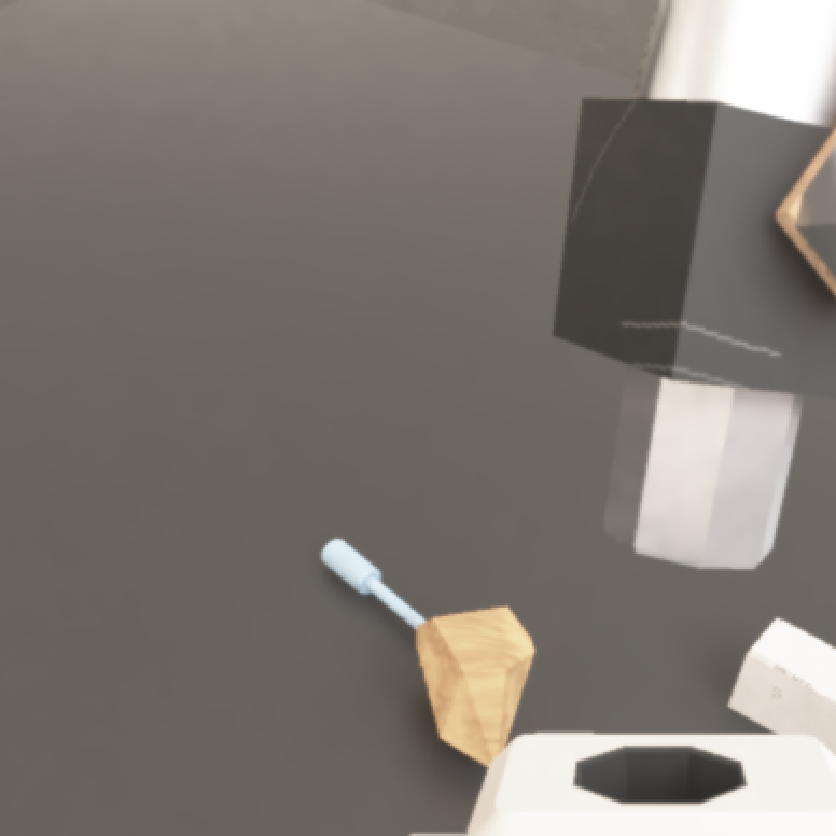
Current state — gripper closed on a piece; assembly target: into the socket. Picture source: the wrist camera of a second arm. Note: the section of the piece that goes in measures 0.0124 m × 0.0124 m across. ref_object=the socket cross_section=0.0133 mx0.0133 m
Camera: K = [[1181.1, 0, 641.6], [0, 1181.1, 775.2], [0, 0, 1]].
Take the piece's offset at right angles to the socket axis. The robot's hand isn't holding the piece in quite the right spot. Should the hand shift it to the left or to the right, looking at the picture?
It should shift it to the left.
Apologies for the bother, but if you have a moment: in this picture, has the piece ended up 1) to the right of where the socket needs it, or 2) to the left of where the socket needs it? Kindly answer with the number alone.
1
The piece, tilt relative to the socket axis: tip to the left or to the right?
left
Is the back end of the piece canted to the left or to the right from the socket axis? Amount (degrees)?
right, 9°
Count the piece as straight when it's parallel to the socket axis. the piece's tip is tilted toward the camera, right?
no
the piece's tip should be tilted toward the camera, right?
yes
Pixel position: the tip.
(687, 544)
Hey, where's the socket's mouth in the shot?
(659, 773)
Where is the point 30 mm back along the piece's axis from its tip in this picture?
(766, 110)
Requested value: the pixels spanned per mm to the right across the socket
12.0
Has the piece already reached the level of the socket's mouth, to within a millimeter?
no
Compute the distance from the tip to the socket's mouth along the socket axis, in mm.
19.0 mm
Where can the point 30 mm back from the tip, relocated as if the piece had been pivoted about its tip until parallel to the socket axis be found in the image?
(693, 108)
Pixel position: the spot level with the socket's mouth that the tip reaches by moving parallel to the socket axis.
(683, 773)
